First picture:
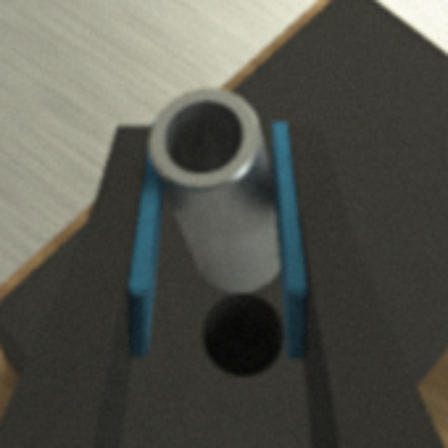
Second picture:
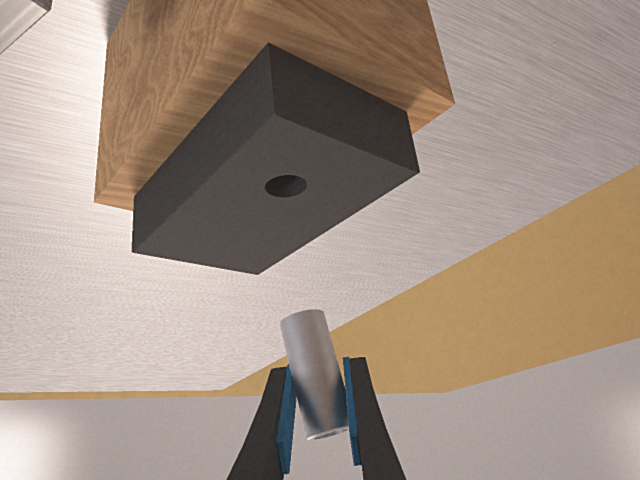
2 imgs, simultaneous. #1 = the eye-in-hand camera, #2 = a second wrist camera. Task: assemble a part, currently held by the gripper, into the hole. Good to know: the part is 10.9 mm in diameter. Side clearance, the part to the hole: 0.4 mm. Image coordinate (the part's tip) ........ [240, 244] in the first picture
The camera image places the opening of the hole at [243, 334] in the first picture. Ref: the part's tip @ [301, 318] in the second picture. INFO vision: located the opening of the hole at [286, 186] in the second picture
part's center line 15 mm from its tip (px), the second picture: [317, 380]
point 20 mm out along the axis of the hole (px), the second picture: [292, 253]
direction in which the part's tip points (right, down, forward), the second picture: [-0.25, -0.87, 0.43]
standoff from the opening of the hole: 38.4 mm
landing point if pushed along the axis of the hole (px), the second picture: [288, 180]
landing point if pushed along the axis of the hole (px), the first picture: [235, 356]
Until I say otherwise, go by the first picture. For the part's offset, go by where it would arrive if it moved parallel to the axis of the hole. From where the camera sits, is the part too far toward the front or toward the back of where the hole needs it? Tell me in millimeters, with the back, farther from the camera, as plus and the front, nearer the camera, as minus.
-3.1 mm
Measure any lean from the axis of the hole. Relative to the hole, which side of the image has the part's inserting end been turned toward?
Right
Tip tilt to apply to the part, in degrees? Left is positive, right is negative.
+8.6°
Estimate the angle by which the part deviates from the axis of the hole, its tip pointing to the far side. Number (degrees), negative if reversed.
+1.1
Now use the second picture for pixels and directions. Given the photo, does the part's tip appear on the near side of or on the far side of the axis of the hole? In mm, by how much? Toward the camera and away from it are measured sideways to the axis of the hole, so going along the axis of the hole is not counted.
3.2 mm to the near side
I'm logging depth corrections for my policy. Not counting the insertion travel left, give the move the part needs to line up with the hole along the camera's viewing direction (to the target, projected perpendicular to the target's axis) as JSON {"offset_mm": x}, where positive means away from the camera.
{"offset_mm": 3.2}
